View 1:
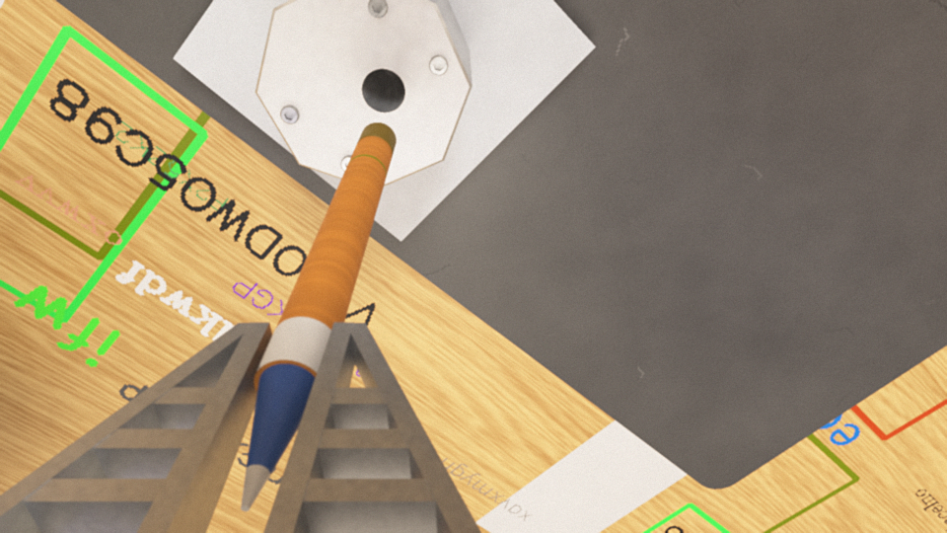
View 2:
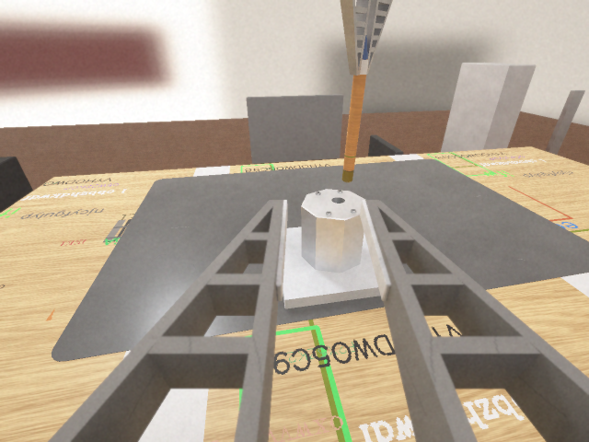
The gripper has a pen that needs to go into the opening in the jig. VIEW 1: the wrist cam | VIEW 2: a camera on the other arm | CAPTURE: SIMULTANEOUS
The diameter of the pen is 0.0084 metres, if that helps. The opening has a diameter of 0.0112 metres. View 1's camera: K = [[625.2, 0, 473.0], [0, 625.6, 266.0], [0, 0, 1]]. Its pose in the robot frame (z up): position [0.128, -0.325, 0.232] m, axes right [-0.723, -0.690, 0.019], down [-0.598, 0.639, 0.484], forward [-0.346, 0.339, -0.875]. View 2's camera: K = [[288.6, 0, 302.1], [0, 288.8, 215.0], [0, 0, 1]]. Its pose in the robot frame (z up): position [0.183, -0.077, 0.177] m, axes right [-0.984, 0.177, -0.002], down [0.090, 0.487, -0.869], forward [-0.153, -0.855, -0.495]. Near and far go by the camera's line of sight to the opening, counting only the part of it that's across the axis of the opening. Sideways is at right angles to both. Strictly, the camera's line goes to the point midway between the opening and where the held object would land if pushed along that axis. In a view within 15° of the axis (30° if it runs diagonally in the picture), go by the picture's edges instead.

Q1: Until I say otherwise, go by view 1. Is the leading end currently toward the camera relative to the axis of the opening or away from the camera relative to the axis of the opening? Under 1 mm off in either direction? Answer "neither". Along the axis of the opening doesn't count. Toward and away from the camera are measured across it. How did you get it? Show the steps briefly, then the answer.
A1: View 1: leading end at (379, 138), opening at (383, 91)
View 2: leading end at (347, 180), opening at (338, 200)
Let g be the gap along the axis, d the offset away from view 1's camera, and s the offset to the right in view 1
s ≈ 3.3 mm
In view 1 it looks 10.1 mm out along the axis: 0.26 g + 0.97 d - 0.04 s = 10.1
In view 2 it looks 15.6 mm out along the axis: 0.9 g - 0.36 d + 0.26 s = 15.6
Solving: g = 18.6 mm, d = 5.6 mm
Answer: away

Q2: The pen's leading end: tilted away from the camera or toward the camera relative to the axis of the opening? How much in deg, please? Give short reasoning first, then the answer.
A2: If it were straight, the pen would be seen about 19° from end-on
It's seen about 22° from end-on
Its back end leans 22 - 19 = 3° away from the camera, so its leading end points toward the camera
Answer: toward, 3°

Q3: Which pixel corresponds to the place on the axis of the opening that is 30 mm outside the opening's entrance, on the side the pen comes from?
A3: (368, 124)

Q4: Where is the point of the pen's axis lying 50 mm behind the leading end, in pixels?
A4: (340, 243)

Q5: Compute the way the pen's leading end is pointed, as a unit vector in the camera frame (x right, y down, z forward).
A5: [0.00, -0.53, 0.85]

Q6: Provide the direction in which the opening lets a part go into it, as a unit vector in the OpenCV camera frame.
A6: [-0.02, -0.48, 0.87]

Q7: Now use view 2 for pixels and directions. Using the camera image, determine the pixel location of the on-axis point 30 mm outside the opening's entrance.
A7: (340, 165)

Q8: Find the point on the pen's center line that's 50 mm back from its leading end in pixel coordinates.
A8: (355, 115)

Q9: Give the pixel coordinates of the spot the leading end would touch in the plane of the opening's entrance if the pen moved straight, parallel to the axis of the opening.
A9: (345, 202)

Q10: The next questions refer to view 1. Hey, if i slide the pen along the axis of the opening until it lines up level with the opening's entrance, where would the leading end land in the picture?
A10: (387, 116)
